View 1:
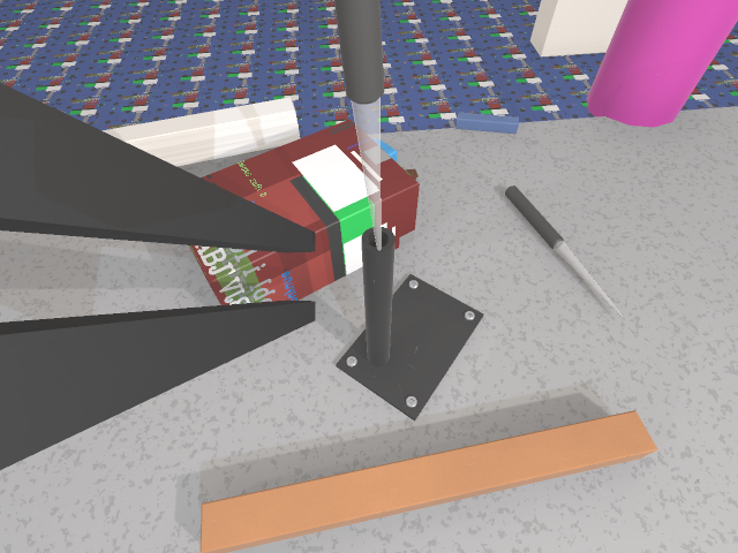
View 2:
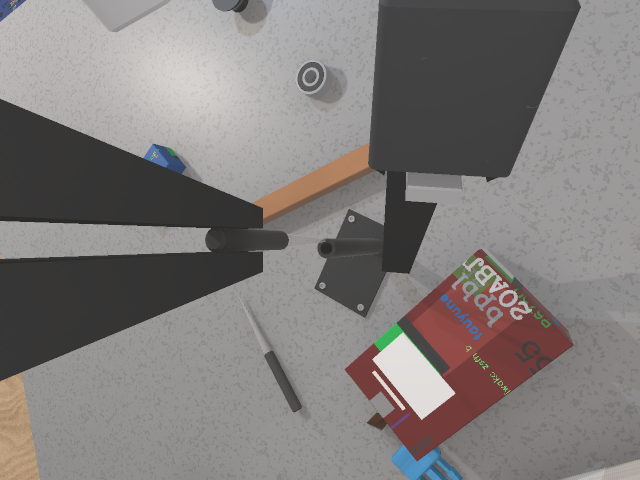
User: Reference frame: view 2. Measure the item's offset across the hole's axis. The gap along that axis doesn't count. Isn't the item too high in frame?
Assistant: Yes
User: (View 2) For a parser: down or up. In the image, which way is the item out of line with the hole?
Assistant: up
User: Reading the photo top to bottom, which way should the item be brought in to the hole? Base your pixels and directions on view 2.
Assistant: Toward the bottom
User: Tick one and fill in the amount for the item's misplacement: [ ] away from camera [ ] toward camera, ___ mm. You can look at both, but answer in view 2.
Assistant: Away from camera, 1 mm
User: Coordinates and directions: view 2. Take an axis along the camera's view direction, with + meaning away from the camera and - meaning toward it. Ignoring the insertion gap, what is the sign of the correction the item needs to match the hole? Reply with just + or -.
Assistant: -
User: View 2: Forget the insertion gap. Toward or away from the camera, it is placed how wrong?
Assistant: Too far away from the camera
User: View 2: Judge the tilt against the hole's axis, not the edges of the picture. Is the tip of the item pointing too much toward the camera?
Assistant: No
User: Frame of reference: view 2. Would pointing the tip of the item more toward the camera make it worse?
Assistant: No
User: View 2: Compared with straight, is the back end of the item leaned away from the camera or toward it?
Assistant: Toward the camera
